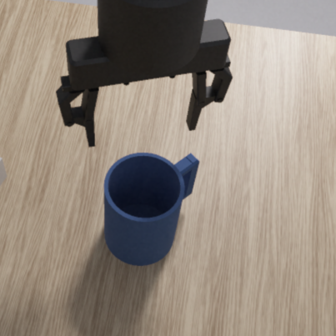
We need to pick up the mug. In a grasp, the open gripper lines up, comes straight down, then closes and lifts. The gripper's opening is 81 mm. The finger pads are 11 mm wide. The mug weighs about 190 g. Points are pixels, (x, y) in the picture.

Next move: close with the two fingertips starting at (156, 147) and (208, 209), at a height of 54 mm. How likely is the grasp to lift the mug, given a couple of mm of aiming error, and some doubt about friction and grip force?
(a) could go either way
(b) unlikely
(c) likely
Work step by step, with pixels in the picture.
Way in: clear.
The fingers overlap it by 26 mm from their tips.
Width at the pads: 12 mm
Once gripped, the pads press on it head-on.
Weight: about 190 g
Center of mass: (146, 210), 45 mm horizontally from the middle of where it's gripped
The pads can hold that.
Answer: c
